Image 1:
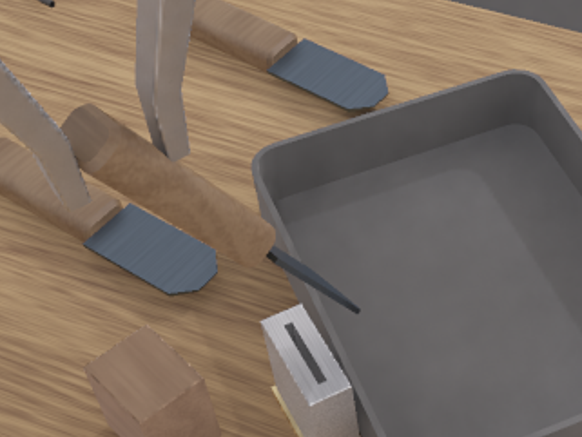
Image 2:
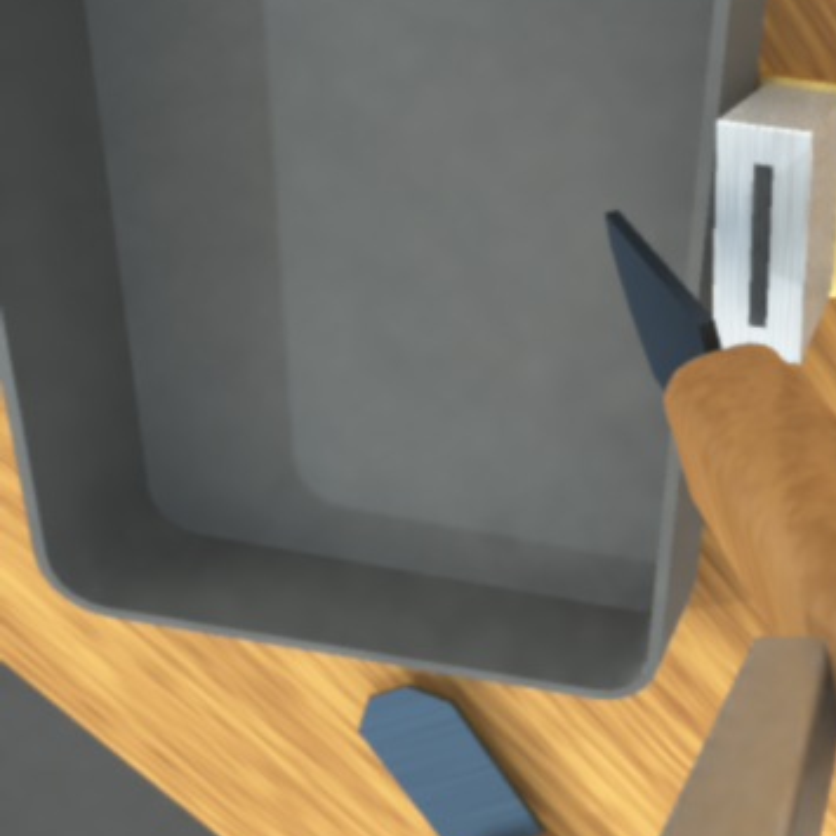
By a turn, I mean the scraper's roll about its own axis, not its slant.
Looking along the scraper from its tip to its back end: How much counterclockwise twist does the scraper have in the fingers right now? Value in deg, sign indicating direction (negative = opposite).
-6

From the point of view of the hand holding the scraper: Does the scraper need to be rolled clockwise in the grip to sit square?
yes

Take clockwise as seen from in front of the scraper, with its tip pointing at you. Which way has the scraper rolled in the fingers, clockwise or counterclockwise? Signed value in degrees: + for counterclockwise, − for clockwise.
-6

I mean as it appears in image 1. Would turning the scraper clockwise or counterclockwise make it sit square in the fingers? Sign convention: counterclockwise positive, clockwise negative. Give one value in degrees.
-6
